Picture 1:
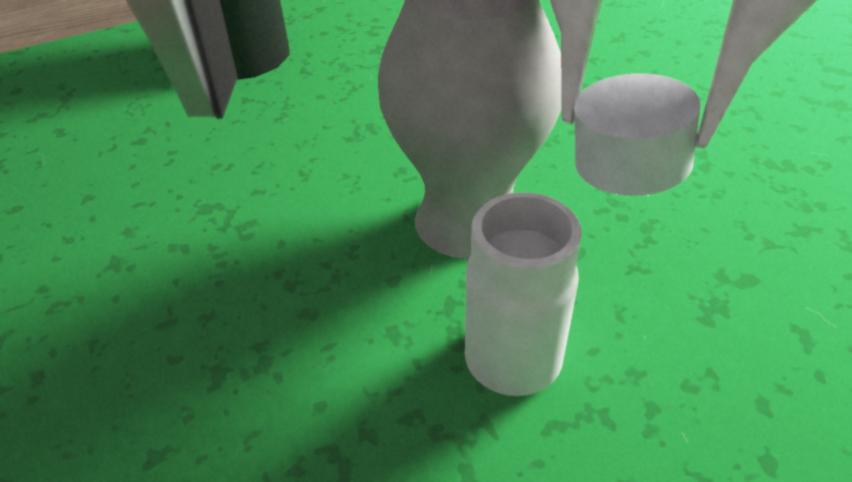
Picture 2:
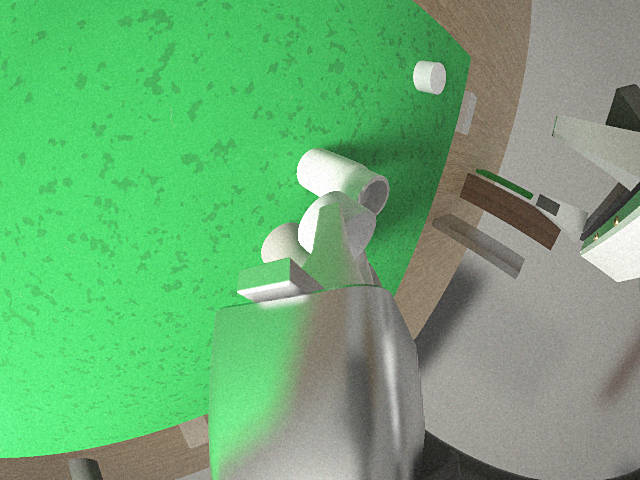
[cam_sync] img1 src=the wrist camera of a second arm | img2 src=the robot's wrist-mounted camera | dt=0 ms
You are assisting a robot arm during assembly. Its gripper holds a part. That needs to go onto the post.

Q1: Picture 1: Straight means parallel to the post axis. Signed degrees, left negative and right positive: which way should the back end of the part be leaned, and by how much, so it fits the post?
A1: +7.8°
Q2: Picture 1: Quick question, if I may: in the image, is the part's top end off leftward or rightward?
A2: It is off 7.8° leftward.
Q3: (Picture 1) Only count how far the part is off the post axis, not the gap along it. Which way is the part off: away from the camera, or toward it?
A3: away
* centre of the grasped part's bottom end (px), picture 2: (324, 220)
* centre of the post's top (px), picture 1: (526, 226)
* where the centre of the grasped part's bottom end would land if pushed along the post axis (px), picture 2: (320, 217)
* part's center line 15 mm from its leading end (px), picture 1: (634, 121)
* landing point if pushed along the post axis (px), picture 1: (630, 169)
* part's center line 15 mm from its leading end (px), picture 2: (343, 235)
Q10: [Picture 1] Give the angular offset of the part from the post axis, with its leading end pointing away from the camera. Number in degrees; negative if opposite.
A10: -0.9
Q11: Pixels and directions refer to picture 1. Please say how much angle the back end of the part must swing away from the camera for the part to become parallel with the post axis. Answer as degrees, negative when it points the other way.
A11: -0.9
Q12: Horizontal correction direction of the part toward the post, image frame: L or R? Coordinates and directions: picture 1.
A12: L
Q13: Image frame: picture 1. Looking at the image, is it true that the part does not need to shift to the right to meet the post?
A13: Yes
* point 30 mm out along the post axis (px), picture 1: (534, 146)
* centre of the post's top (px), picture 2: (374, 199)
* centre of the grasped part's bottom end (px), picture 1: (632, 161)
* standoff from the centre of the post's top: 4 mm
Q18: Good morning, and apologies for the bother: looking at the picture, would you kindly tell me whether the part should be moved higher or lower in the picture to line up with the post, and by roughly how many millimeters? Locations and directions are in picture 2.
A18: Higher, by 26 mm
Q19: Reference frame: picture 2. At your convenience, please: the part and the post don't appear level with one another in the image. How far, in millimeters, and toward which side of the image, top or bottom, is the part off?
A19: Toward the bottom, 26 mm
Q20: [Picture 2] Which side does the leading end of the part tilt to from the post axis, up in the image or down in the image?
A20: up
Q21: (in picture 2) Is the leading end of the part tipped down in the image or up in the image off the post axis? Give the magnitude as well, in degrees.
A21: 2.8° up
